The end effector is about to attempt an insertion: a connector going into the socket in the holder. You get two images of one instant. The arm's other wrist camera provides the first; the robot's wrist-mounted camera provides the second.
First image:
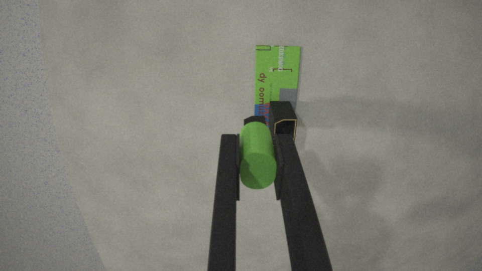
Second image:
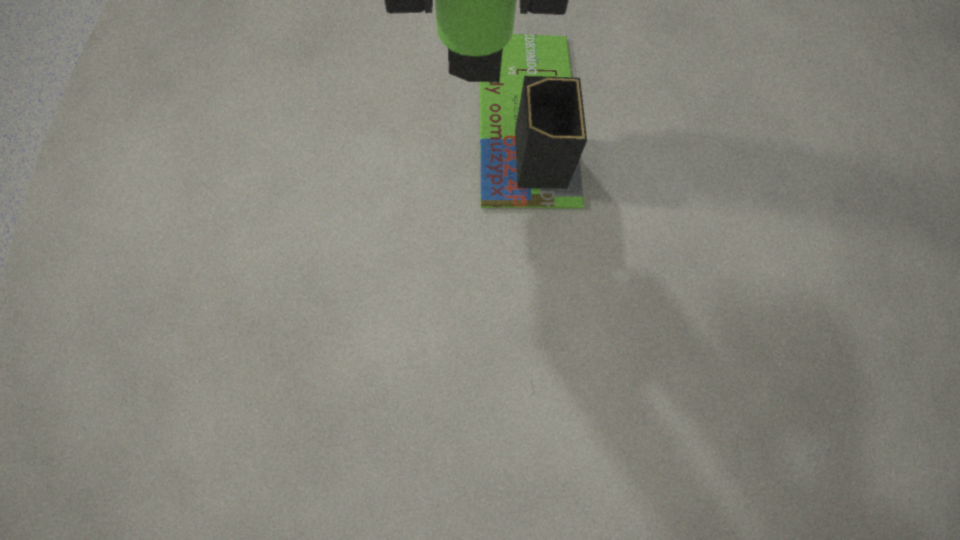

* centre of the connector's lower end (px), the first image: (253, 128)
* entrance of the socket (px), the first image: (284, 132)
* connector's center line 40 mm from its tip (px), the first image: (257, 163)
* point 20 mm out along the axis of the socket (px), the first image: (289, 146)
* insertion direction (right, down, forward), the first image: [-0.01, -0.49, 0.87]
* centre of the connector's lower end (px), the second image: (474, 55)
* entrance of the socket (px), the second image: (555, 107)
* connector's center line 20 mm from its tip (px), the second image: (475, 5)
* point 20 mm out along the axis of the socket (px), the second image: (566, 64)
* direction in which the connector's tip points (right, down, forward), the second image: [-0.03, 0.28, 0.96]
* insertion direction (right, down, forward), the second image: [-0.03, 0.28, 0.96]
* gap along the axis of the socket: 11.1 mm
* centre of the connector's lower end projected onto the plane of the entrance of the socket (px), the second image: (473, 79)
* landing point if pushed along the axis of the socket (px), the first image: (253, 120)

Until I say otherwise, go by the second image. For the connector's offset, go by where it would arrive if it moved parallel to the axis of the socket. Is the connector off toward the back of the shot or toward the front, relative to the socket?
Toward the back

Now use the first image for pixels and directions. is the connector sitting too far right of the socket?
no

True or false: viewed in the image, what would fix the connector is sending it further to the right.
True

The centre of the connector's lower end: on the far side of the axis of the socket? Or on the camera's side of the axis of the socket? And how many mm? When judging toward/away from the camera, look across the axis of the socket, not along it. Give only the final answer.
camera's side, 14.1 mm

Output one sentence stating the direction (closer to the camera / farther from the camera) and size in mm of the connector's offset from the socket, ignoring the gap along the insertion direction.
The connector is 14.1 mm closer to the camera.
